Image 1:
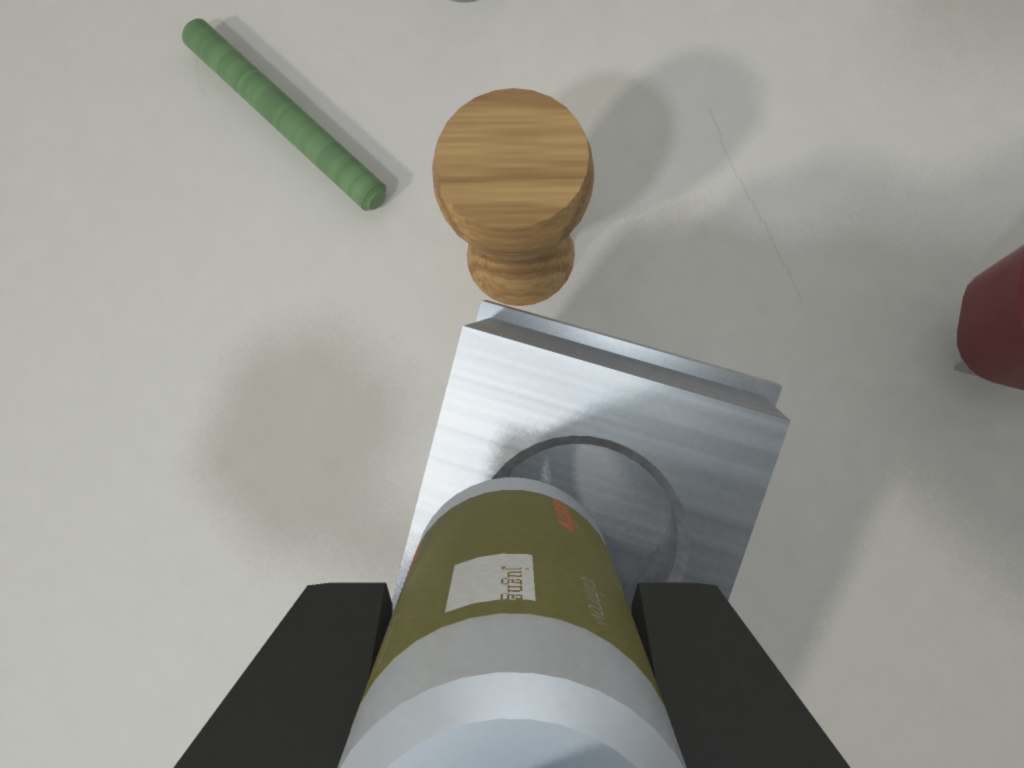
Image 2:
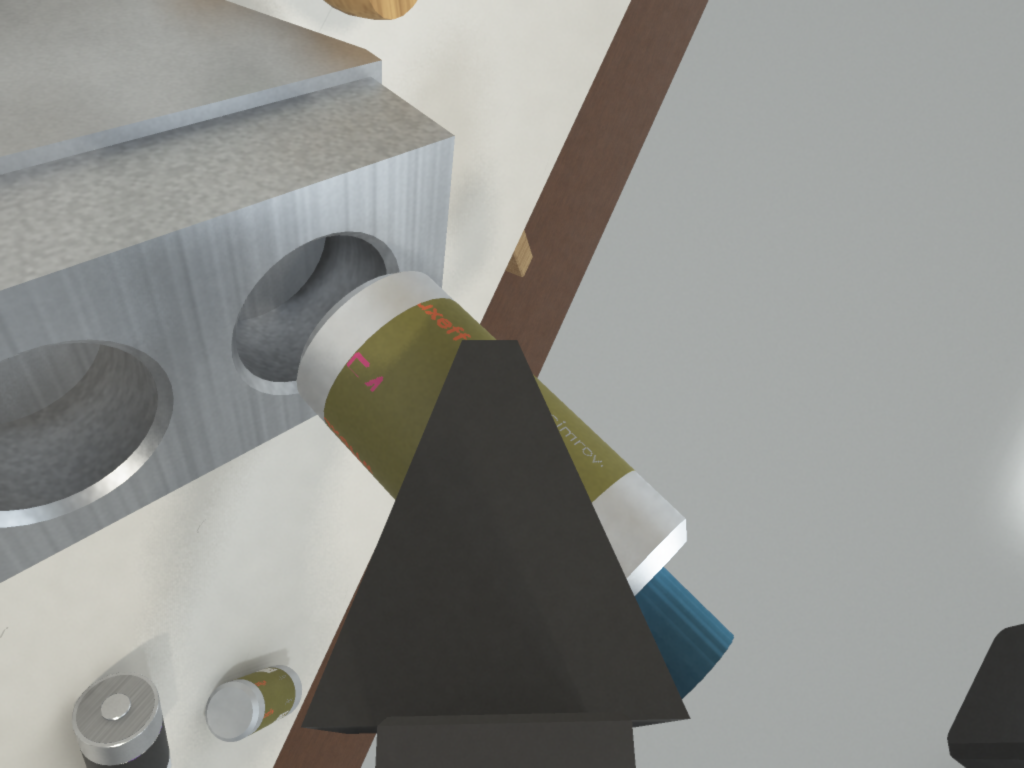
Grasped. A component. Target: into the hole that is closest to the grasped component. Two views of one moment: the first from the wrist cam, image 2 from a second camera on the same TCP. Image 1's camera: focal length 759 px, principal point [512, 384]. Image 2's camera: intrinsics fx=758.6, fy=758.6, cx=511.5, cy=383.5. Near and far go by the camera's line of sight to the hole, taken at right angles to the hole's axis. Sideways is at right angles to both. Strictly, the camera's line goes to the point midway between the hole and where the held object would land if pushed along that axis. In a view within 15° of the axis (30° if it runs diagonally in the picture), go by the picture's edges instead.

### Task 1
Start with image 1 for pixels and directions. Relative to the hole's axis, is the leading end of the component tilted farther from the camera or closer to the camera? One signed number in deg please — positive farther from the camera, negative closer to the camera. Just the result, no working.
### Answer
3
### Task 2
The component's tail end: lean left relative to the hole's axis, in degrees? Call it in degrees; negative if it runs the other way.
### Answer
-8
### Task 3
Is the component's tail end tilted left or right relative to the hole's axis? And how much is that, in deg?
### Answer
8 degrees right
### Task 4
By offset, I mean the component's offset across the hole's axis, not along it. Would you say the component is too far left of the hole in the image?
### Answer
Yes
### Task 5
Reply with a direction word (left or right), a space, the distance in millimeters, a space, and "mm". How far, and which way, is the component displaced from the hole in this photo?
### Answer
left 8.1 mm
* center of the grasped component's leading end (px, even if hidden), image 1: [511, 567]
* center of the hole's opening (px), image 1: [579, 540]
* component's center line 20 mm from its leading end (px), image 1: [511, 634]
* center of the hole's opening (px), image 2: [321, 317]
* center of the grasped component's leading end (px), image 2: [361, 331]
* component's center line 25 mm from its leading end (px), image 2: [473, 445]
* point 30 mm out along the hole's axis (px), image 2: [435, 428]
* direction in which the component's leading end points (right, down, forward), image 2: [-0.69, -0.66, 0.29]
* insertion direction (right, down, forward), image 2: [-0.68, -0.60, 0.43]
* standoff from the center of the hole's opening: 13.5 mm
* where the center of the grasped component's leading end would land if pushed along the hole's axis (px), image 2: [310, 283]
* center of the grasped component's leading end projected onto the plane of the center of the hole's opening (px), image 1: [525, 534]
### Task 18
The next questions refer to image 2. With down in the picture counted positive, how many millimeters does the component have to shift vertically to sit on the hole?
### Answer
2.7 mm
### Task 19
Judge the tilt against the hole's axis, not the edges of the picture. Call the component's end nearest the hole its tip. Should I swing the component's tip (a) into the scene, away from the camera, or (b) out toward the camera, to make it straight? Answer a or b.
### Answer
a
